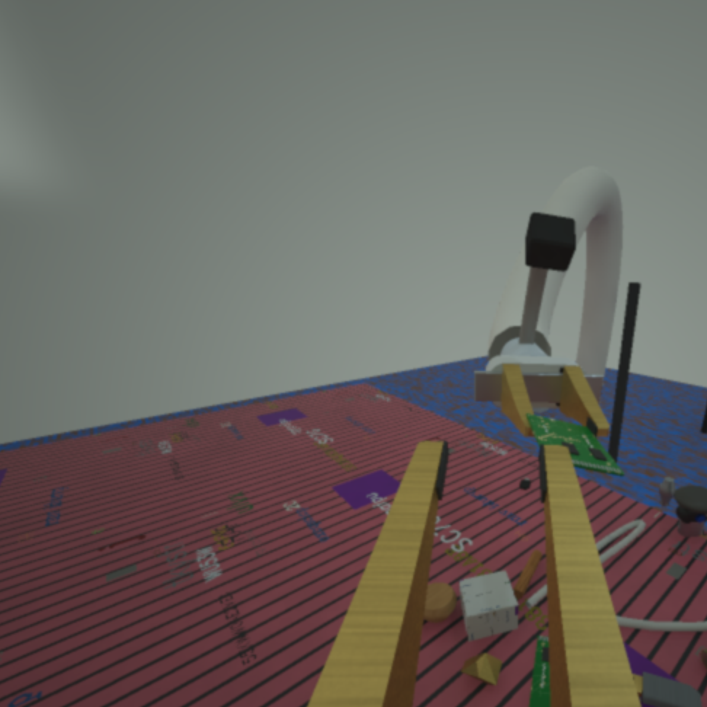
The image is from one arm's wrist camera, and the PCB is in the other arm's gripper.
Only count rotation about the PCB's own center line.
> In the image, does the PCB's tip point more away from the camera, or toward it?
toward

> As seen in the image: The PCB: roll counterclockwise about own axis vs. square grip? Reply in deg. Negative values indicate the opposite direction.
-12

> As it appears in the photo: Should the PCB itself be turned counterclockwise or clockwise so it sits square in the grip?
counterclockwise

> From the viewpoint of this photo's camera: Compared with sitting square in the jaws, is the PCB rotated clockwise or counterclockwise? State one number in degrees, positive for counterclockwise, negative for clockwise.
-12
